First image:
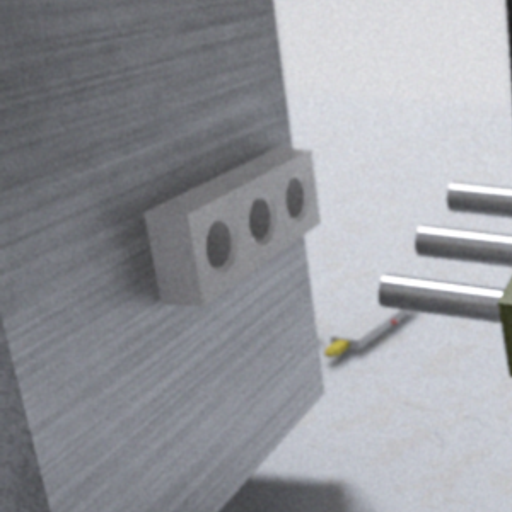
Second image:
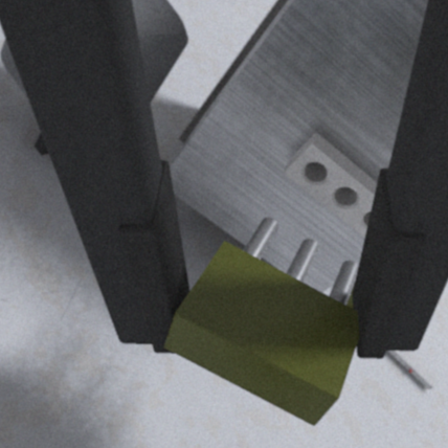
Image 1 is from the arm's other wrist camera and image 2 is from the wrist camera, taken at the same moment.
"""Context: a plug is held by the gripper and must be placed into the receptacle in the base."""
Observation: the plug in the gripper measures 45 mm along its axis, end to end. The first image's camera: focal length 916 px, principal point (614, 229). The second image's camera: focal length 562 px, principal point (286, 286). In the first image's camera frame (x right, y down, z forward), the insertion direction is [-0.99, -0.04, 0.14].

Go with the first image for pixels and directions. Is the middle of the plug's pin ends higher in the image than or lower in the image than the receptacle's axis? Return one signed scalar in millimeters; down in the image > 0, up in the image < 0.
+2.4

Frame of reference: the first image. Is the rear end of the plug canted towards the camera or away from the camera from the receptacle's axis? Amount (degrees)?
5 degrees towards

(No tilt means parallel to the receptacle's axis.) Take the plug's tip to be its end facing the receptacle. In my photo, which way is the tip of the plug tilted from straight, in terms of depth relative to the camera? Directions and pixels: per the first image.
Away from the camera

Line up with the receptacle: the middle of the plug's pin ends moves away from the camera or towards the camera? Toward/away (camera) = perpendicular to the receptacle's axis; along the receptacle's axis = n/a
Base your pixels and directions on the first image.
Away

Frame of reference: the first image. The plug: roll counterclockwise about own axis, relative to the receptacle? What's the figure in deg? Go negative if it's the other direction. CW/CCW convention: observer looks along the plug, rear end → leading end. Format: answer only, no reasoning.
+17

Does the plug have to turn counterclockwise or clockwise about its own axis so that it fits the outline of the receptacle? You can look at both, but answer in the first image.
Clockwise

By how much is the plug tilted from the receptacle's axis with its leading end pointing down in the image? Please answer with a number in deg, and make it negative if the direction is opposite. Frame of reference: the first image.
-4

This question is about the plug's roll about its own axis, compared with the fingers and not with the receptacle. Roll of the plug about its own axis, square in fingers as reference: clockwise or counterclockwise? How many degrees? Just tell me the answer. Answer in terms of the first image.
19 degrees clockwise
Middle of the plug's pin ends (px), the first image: (421, 240)
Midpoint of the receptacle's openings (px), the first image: (263, 219)
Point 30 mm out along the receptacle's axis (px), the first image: (443, 226)
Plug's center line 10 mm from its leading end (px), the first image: (484, 248)
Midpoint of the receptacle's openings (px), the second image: (345, 197)
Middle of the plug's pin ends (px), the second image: (310, 245)
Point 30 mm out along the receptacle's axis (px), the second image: (329, 263)
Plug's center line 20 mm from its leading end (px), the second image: (285, 295)
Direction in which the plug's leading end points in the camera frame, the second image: [0.32, -0.64, 0.70]
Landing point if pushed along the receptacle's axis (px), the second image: (328, 184)
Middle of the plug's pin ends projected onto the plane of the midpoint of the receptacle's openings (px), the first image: (241, 233)

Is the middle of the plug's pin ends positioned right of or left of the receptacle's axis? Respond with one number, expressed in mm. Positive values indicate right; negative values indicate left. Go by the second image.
-6.0

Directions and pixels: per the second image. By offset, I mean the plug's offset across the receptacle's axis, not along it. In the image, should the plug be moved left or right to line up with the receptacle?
Right
